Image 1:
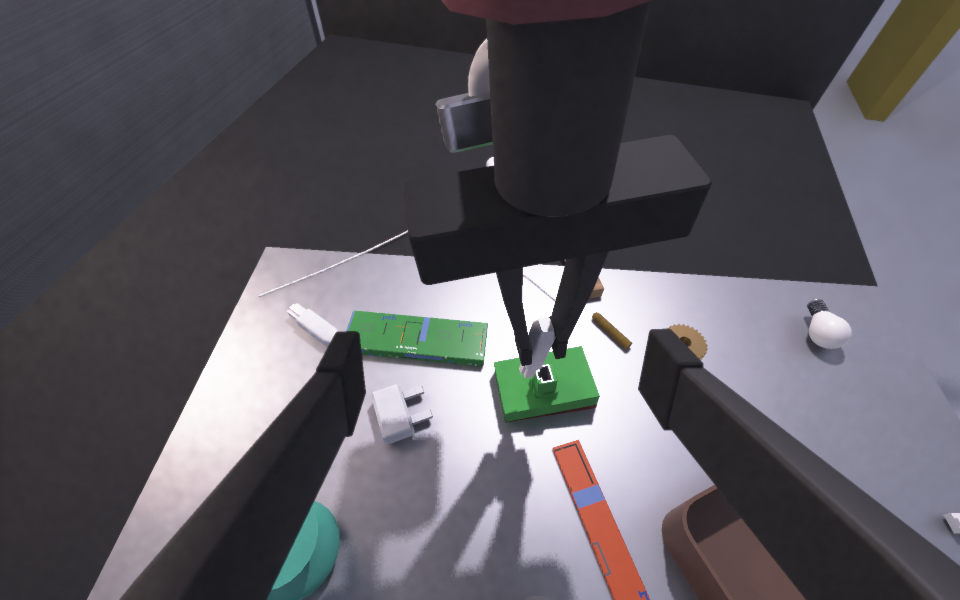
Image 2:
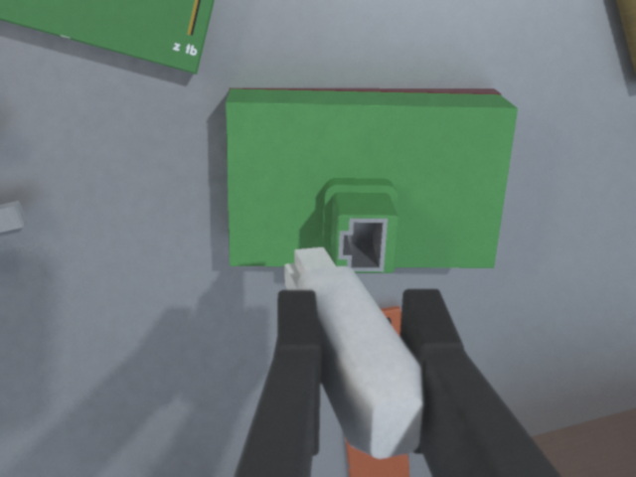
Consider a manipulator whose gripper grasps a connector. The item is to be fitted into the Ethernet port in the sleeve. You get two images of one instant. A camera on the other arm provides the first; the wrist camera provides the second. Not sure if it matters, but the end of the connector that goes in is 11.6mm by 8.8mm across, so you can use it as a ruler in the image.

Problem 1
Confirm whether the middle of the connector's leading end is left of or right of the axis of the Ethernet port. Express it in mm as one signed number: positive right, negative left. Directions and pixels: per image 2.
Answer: -14.5

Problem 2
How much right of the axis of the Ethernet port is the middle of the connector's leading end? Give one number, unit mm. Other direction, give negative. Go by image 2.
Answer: -14.5

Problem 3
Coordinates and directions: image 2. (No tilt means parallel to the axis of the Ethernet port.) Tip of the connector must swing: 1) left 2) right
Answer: 2

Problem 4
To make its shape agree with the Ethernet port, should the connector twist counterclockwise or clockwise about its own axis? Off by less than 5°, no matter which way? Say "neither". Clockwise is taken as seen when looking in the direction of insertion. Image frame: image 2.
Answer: neither
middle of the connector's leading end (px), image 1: [527, 370]
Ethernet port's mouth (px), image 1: [545, 373]
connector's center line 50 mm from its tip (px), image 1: [543, 331]
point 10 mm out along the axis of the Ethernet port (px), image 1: [546, 367]
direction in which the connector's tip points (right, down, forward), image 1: [-0.13, 0.63, 0.77]
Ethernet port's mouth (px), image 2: [366, 245]
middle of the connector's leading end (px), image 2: [308, 271]
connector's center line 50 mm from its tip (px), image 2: [381, 401]
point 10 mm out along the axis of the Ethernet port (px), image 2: [371, 263]
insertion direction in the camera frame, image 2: [-0.05, -0.41, 0.91]
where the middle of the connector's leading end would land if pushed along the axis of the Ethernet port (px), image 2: [306, 248]
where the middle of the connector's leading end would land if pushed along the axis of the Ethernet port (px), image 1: [526, 378]
